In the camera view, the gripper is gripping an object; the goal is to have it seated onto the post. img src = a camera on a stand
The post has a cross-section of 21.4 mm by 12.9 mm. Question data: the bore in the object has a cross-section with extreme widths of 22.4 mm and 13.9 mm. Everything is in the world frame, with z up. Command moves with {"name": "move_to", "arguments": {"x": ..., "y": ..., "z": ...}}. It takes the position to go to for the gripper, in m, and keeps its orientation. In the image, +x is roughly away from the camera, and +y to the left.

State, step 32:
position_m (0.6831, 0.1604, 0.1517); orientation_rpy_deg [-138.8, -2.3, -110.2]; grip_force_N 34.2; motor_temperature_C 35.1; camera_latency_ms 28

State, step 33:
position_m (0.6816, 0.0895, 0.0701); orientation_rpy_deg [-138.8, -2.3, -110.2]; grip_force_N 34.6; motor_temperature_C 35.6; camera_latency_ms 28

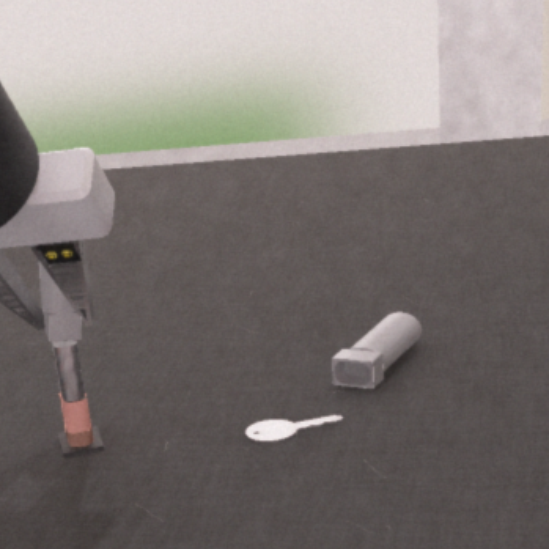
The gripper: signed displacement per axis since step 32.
(-0.0015, -0.0709, -0.0816)

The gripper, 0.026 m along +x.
{"name": "move_to", "arguments": {"x": 0.7076, "y": 0.0895, "z": 0.0701}}
